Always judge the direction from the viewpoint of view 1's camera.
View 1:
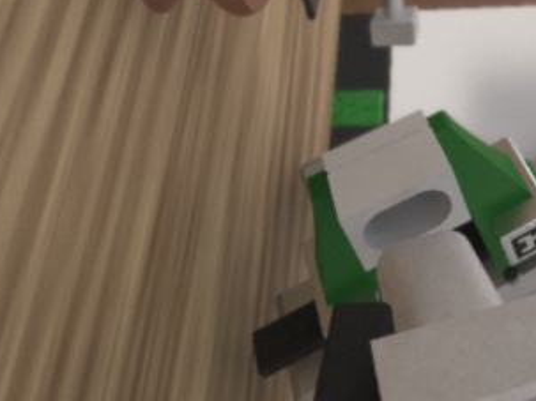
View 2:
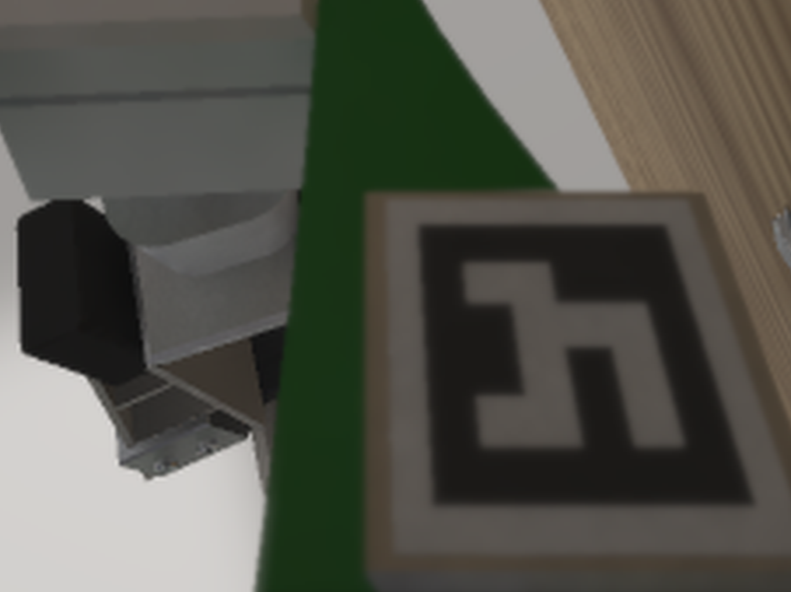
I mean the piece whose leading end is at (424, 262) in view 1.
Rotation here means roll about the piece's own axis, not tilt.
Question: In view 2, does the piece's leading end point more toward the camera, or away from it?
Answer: Toward

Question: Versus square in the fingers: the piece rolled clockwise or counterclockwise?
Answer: Counterclockwise

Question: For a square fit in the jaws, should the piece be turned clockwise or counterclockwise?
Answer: Clockwise
